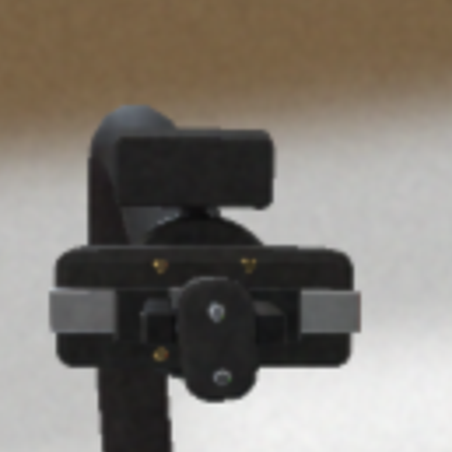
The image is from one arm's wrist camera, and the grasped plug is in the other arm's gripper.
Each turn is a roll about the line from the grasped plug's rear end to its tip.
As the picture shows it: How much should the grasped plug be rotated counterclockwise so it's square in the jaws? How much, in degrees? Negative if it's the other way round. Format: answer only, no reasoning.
-5
